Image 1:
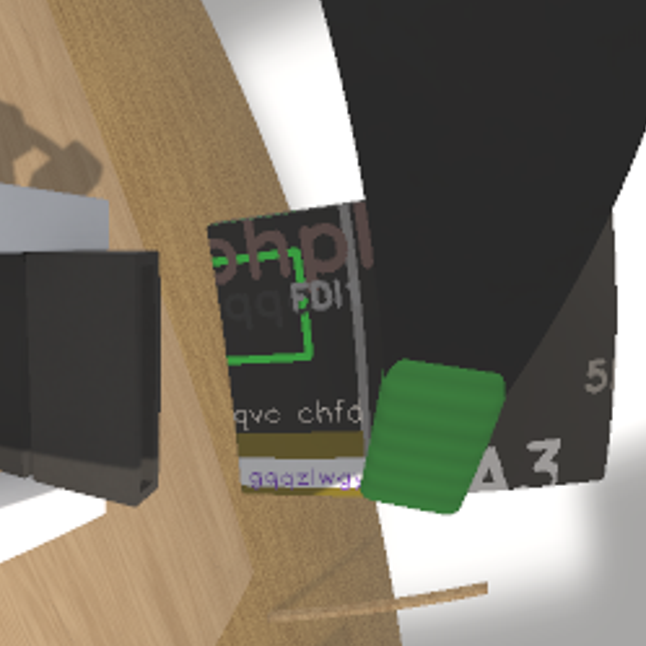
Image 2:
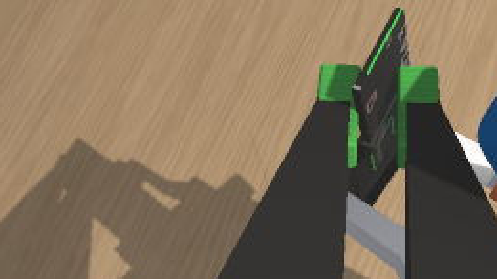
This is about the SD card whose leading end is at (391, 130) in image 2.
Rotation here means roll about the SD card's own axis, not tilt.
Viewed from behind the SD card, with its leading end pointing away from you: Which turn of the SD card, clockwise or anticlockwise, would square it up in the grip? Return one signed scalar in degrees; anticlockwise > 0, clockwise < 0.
22

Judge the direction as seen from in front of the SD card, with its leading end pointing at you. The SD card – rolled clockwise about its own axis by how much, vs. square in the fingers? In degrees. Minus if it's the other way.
-22

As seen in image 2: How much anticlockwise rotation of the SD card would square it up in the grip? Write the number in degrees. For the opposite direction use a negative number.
22

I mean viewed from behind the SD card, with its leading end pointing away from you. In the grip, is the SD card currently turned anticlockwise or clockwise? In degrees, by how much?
clockwise, 22 degrees

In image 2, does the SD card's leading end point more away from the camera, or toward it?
away
